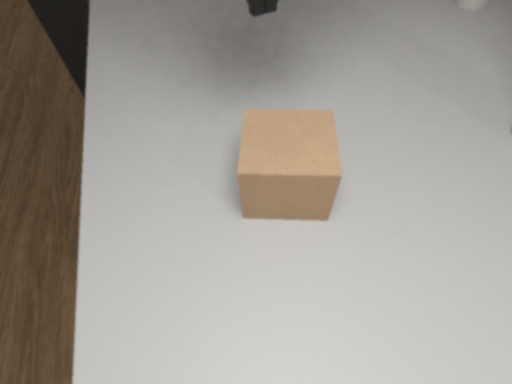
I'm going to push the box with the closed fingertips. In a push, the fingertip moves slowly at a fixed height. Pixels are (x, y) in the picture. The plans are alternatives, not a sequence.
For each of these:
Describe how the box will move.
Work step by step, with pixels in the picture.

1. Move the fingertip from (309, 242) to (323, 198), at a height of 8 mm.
Center of mass: (286, 166)
Looking along the push, its line passes 36 mm right of the center of mass.
Pushing on the right turns it counterclockwise.
Answer: It slides, and turns counterclockwise by about 35° (seen from above).

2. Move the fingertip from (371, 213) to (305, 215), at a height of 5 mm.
Center of mass: (286, 166)
Looking along the push, its line passes 34 mm left of the center of mass.
Pushing on the left turns it clockwise.
Answer: It slides, and turns clockwise by about 40° (seen from above).

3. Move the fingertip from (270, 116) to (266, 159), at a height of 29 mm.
Center of mass: (286, 166)
Looking along the push, its line passes 18 mm right of the center of mass.
Pushing on the right turns it counterclockwise.
Answer: It slides, and turns counterclockwise by about 30° (seen from above).
